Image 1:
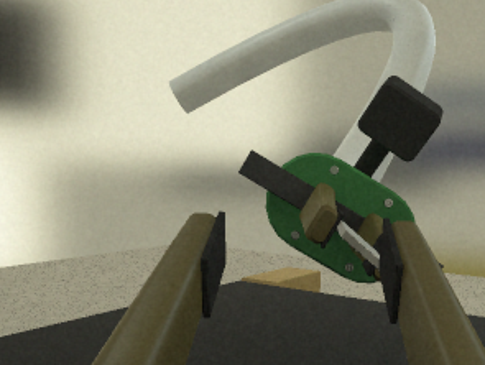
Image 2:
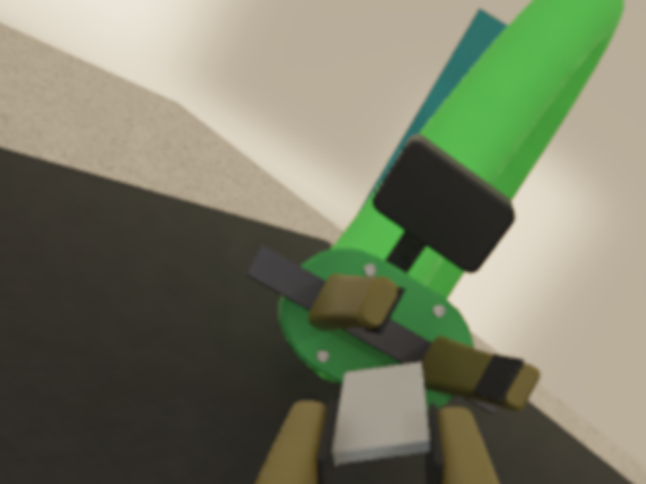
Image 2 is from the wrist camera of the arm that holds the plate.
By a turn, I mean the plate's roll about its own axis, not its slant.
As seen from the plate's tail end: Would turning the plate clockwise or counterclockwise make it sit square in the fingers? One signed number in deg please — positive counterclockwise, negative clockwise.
-11
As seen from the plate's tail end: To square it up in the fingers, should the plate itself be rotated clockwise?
yes
